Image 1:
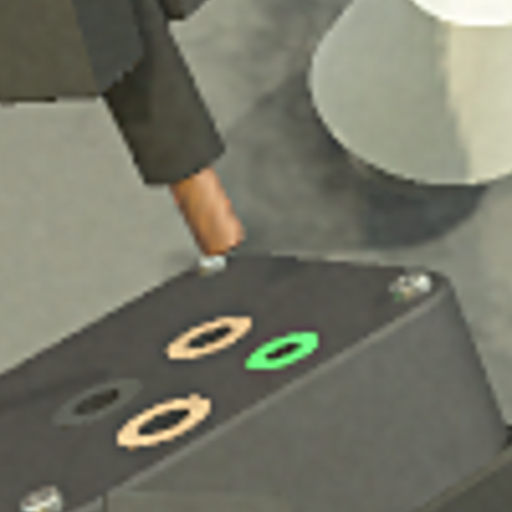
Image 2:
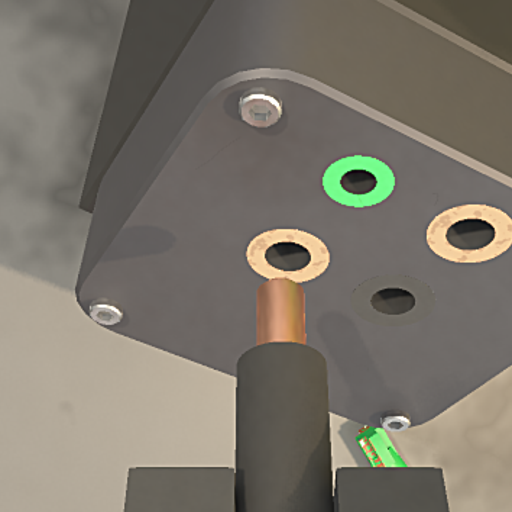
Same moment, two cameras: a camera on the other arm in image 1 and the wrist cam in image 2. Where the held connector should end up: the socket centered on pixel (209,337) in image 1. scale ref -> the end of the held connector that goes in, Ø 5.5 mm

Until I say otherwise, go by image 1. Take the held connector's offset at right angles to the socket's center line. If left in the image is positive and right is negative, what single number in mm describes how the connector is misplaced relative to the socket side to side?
-6 mm
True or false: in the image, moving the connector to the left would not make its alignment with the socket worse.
True
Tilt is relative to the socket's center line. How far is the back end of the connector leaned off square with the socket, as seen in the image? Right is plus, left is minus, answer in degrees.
-3°
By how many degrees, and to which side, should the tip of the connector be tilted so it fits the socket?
3° to the left
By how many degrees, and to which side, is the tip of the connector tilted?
3° to the right
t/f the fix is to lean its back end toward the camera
false
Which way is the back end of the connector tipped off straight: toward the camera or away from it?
The back end is tipped toward the camera.
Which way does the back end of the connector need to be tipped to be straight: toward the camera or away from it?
The back end needs to be tipped away from the camera.
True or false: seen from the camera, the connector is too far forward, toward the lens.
True
